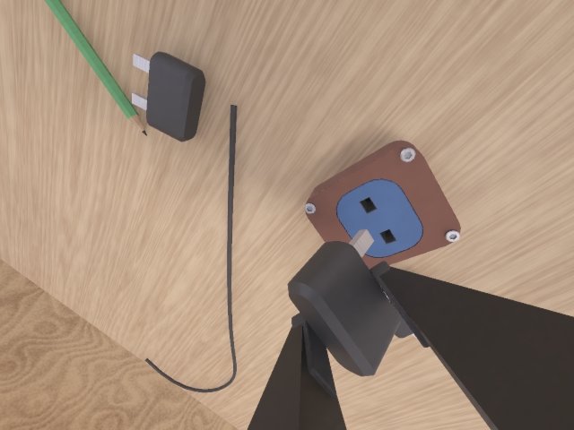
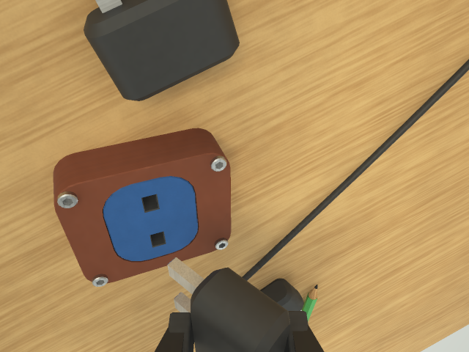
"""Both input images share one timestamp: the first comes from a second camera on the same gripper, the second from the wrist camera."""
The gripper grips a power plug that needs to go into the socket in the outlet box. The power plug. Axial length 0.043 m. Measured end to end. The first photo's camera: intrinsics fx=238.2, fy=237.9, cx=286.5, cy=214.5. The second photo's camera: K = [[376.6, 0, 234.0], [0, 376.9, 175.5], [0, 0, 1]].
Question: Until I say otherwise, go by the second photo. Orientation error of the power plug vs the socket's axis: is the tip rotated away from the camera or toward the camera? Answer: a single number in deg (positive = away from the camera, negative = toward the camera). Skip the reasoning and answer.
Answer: -4.3

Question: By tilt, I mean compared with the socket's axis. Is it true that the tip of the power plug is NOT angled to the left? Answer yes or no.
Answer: no

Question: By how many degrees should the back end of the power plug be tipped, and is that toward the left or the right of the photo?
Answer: 28.9°, toward the left.

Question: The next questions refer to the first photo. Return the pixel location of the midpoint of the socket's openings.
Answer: [378, 221]

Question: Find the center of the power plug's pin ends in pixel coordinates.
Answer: [379, 254]

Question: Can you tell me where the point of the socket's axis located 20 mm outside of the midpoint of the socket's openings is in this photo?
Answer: [379, 240]

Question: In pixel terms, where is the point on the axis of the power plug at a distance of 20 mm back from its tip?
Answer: [357, 287]

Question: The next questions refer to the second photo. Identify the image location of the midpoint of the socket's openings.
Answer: [154, 222]

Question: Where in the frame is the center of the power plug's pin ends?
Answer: [174, 283]

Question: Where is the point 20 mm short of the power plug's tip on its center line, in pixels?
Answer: [216, 318]

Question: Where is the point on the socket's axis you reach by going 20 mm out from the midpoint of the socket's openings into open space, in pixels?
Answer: [165, 259]

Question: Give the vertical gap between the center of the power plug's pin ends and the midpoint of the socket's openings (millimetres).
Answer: 31.4

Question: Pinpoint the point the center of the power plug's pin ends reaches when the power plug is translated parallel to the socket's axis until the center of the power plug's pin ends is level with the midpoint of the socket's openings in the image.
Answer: [156, 222]

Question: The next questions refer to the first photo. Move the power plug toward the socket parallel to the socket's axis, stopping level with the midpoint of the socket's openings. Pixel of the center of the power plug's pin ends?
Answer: [377, 221]
